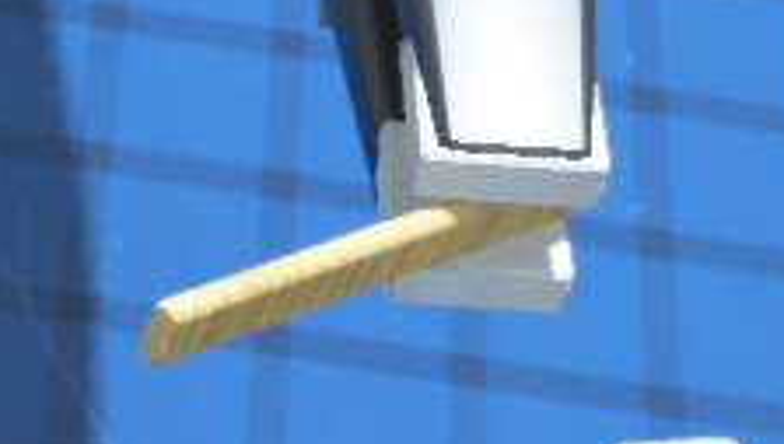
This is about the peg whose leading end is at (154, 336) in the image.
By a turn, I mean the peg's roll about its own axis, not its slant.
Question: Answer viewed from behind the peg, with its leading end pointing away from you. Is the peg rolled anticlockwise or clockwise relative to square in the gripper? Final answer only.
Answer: anticlockwise
